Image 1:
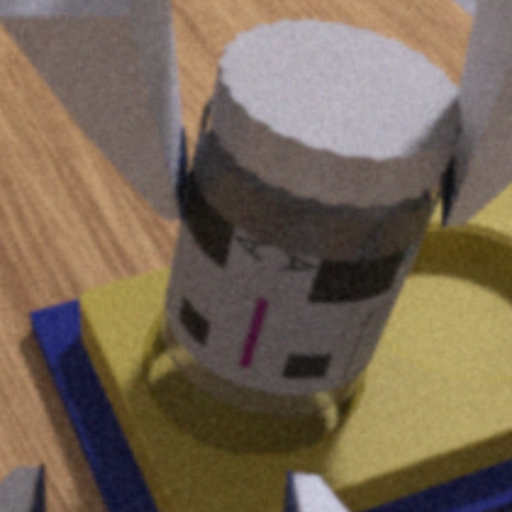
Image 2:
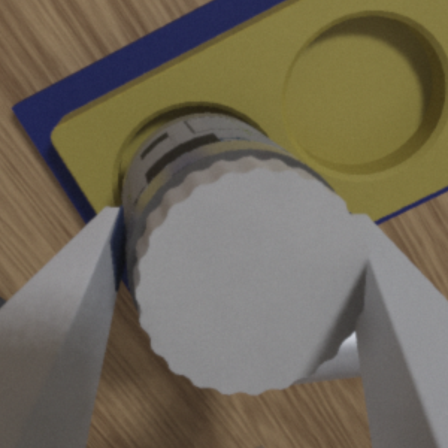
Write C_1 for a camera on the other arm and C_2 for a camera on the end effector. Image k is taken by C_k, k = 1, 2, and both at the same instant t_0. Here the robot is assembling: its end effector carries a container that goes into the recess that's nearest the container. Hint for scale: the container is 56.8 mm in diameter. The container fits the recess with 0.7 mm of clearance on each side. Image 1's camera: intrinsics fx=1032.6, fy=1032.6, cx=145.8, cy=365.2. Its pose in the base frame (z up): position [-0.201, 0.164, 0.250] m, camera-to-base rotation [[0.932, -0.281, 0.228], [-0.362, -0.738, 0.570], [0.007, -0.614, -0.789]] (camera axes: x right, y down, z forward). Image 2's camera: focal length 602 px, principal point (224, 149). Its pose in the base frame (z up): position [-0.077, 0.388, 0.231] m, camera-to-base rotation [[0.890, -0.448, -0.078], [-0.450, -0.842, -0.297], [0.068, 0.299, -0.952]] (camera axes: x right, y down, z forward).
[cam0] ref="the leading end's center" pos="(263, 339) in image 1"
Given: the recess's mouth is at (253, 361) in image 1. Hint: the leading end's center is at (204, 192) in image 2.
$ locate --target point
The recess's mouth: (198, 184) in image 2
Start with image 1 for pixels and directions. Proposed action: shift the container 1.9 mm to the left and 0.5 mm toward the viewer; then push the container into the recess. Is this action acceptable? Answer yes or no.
No. Tilt the container's back end 6° to the left and 7° toward the viewer, pivoting on its leading end. Then make that move, and push it straight in.

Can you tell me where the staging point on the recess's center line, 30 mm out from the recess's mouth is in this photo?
(264, 288)

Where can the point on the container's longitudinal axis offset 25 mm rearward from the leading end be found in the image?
(284, 270)

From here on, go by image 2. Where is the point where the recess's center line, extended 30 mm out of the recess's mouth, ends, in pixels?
(200, 218)

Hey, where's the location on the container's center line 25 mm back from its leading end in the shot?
(216, 214)

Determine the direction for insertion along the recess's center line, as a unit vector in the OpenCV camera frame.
[-0.07, -0.30, 0.95]

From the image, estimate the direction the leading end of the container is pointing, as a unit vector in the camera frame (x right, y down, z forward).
[-0.18, -0.19, 0.96]

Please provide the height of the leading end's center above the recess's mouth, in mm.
9.1 mm

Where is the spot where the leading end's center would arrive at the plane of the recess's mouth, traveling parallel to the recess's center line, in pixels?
(203, 183)

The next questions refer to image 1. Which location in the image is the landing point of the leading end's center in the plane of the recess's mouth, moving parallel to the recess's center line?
(260, 360)
